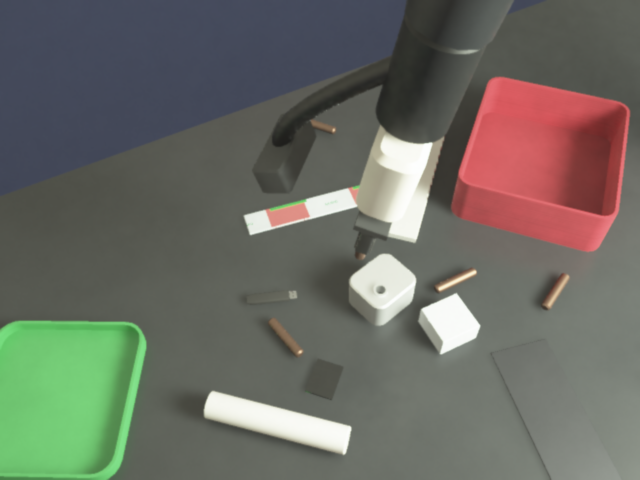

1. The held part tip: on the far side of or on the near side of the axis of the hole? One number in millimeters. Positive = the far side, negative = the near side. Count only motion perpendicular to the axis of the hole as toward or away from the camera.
3.6
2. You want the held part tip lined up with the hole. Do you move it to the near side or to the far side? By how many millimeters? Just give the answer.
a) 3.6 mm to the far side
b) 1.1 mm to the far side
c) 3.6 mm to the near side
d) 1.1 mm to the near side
c
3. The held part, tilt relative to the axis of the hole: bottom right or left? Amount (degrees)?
Unclear from this view: probably between 16° left and 27° right. I'd look again from closer, or from another side.
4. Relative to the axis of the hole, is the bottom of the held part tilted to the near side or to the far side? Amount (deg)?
Can't tell exactly from this view: somewhere between 10° to the near side and 33° to the far side. A closer look or another angle would help.
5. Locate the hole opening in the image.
[380, 289]
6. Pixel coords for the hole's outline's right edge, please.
[385, 290]
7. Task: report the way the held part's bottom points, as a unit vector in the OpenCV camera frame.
[-0.04, 0.48, 0.88]
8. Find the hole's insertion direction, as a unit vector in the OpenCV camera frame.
[0.02, 0.61, 0.80]
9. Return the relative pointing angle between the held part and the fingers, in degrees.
8
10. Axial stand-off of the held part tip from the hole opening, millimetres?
43.2 mm
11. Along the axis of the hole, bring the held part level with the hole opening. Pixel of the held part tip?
[358, 284]
